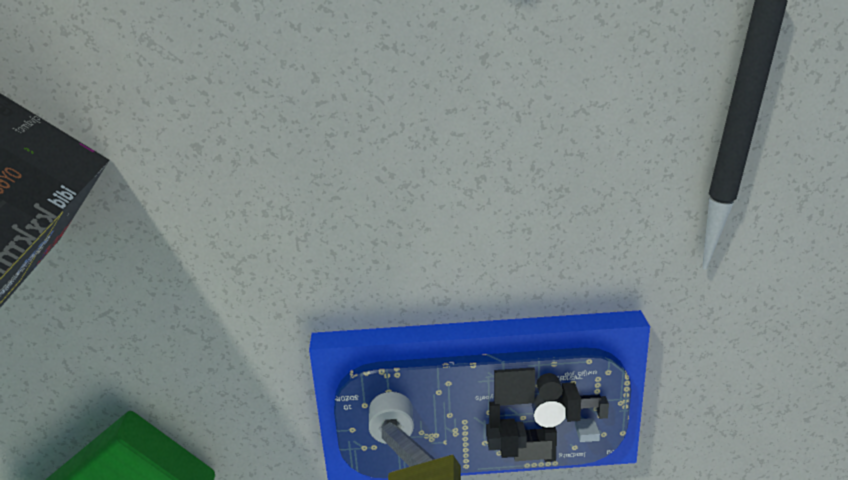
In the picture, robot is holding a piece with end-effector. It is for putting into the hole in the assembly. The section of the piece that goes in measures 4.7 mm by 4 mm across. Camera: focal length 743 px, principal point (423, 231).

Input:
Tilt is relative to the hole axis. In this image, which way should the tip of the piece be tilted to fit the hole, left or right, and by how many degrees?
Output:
Right, 12 degrees
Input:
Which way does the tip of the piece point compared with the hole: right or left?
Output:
Left
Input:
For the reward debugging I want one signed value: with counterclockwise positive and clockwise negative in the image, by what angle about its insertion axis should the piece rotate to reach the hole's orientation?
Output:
-23°
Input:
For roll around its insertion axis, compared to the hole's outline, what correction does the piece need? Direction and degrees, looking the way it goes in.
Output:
Clockwise 23°
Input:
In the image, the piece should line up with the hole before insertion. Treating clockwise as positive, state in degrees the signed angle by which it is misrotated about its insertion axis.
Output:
-23°
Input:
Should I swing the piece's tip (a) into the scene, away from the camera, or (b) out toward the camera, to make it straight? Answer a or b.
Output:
b
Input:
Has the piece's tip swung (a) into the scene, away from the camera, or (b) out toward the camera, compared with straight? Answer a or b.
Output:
a
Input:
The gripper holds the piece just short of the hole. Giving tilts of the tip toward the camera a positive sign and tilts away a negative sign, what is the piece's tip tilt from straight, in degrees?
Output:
-29°
